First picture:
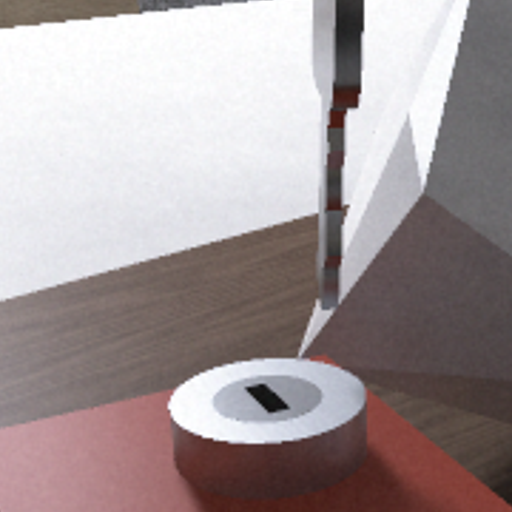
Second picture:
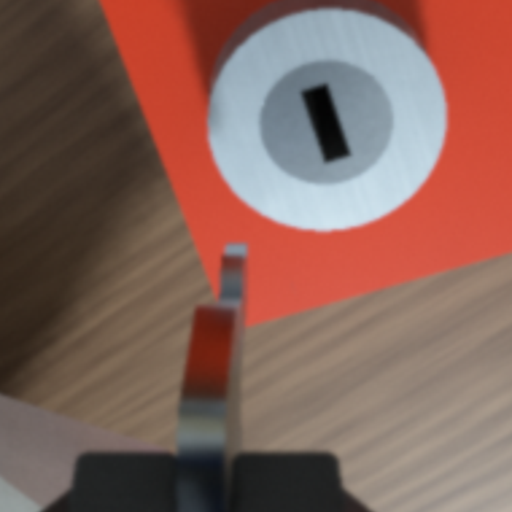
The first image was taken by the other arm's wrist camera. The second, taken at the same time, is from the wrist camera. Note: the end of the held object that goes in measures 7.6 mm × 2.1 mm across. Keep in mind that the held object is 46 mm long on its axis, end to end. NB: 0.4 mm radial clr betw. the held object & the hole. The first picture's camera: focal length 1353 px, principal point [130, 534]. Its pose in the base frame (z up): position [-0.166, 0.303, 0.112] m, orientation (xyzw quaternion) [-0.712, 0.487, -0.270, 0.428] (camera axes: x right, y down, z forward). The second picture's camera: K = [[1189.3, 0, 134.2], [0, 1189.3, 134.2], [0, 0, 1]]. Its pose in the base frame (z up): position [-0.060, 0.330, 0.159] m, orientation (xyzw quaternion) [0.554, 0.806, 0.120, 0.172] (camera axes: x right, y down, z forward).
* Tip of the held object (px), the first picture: [328, 305]
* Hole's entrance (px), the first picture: [266, 398]
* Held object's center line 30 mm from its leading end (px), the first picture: [335, 63]
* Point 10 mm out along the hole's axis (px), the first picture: [262, 322]
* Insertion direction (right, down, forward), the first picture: [0.10, 0.86, 0.50]
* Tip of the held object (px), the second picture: [237, 253]
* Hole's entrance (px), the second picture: [326, 123]
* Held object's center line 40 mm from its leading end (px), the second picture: [210, 501]
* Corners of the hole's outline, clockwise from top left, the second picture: [300, 91], [327, 82], [351, 155], [324, 163]
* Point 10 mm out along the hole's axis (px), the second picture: [333, 161]
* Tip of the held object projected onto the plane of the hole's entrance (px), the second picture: [237, 223]
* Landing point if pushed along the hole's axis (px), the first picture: [330, 355]

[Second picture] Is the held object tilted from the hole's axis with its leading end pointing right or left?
Right

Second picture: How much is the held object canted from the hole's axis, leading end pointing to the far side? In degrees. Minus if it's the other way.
1

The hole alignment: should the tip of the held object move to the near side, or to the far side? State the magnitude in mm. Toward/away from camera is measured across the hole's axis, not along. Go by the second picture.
Near side, 10.5 mm

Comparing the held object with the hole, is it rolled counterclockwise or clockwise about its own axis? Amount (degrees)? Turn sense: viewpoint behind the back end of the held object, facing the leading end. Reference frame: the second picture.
Clockwise, 17°

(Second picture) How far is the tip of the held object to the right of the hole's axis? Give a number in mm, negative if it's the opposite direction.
-10.1

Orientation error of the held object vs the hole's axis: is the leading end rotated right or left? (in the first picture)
Left

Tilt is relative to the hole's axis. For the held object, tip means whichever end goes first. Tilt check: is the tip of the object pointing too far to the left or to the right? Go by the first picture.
left
